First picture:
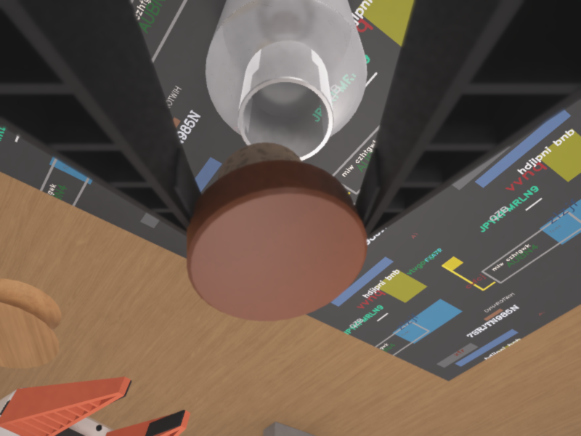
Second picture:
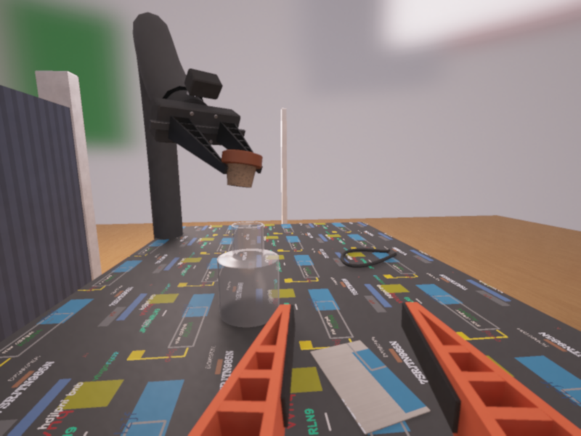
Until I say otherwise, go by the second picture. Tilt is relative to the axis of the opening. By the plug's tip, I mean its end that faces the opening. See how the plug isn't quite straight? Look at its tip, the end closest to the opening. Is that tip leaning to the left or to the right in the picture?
Left
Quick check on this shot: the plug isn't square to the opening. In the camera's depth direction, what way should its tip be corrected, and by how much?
Away from the camera, 6°
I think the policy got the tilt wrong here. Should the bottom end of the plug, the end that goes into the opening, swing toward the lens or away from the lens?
away
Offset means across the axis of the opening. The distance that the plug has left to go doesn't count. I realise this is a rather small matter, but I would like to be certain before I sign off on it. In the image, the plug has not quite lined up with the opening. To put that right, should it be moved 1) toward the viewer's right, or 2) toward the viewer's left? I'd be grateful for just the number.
1
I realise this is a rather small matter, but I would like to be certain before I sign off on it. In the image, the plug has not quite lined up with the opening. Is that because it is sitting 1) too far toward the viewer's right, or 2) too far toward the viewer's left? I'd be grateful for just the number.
2
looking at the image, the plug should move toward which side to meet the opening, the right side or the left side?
the right side
